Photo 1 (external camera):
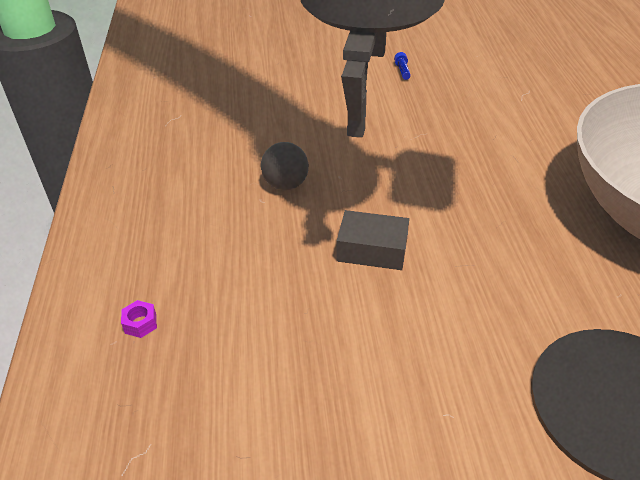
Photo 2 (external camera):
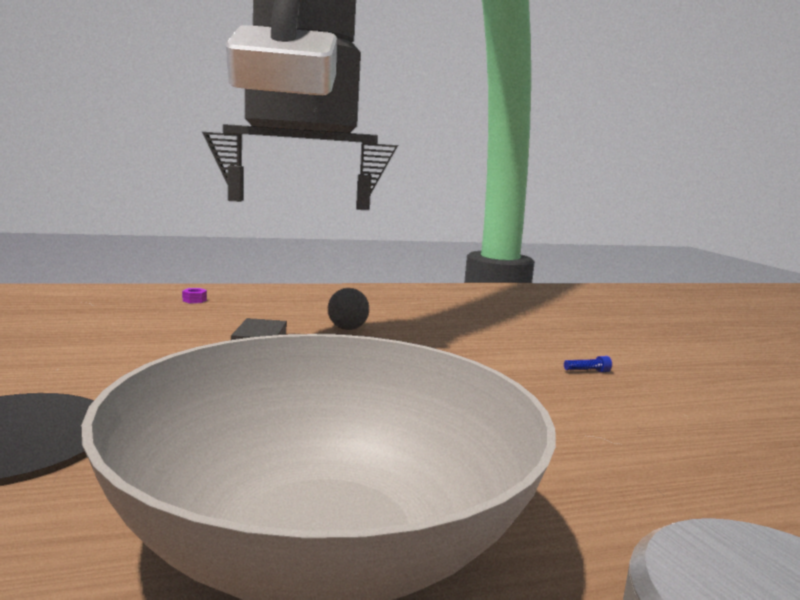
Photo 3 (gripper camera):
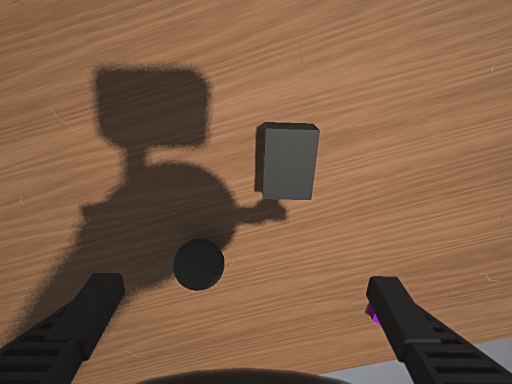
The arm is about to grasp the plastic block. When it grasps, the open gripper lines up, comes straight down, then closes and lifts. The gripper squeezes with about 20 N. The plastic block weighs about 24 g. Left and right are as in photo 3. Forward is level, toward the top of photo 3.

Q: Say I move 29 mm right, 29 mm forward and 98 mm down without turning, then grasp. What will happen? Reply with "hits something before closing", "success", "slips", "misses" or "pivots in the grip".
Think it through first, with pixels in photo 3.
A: Open fingertips: (229, 130) and (363, 133)
Their height above the table: 11 mm
Way in: clear.
The fingers overlap it by 9 mm from their tips.
Width at the pads: 31 mm
Once gripped, the pads press on it head-on.
Weight: about 24 g
Center of mass: (288, 161), 19 mm horizontally from the middle of where it's gripped
The pads can hold that.
Answer: success

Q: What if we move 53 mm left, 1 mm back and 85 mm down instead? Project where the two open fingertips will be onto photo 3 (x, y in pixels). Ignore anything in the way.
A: (92, 185) and (228, 188)

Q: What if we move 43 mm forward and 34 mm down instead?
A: (139, 130) and (352, 136)

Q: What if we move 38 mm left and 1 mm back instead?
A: (10, 287) and (255, 290)

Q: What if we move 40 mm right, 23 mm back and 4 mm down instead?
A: (247, 321) and (458, 322)

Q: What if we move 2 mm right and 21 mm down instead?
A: (149, 245) and (352, 248)

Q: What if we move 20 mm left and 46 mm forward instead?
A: (15, 146) and (320, 153)

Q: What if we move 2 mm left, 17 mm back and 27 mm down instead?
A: (150, 270) and (334, 272)
